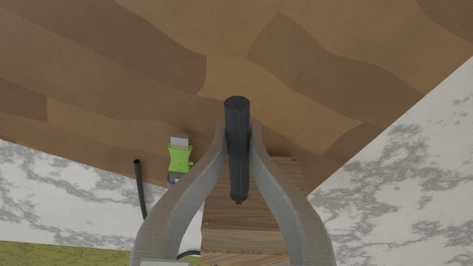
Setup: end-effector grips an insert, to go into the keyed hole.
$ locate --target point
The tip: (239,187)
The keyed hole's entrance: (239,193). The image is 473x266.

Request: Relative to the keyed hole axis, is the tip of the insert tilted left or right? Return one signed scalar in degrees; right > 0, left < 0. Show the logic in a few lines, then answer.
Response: Tip at (239,187)
50 mm back along its center line: (237,135)
If it were straight, that would be at (241,135)
The difference has a component of 3.7 px left
At about 1.73 px/mm, that's 3.7 / 1.73 = 2.1 mm
Its back end leans asin(2.1 / 50) = 2° that way, so its tip points right
=> 2
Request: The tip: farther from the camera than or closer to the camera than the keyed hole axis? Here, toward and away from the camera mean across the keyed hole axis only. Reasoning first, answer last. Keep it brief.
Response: Tip at (239,187), keyed hole at (239,193)
Gap along the axis ≈ 22.6 mm
Pushed straight in, it lands at (239,205)
Its miss has a component of 12.1 px closer to the camera
Scale that way ≈ 1.1 px/mm
Offset = 12.1 / 1.1 = 11.0 mm
=> closer
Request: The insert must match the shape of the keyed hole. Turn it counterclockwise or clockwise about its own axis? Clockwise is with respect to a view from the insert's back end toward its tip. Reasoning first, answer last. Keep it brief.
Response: Across its tip, its midline runs from (230,190) to (248,184)
Matched to the keyed hole, that would run from (230,187) to (249,187)
So it's rolled about 21° counterclockwise
=> clockwise
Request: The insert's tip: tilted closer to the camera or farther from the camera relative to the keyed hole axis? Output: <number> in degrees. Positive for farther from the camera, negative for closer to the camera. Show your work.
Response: Tip at (239,187)
50 mm back along its center line: (237,135)
If it were straight, that would be at (241,135)
The difference has a component of 0.0 px closer to the camera
At about 1.16 px/mm, that's 0.0 / 1.16 = 0.0 mm
Its back end leans asin(0.0 / 50) = 0° that way
=> 0
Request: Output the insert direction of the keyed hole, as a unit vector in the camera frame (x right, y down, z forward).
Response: [-0.01, 0.75, 0.66]
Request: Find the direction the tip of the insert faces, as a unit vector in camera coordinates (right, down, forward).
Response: [0.03, 0.75, 0.66]
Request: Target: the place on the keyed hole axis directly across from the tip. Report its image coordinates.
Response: (239,175)
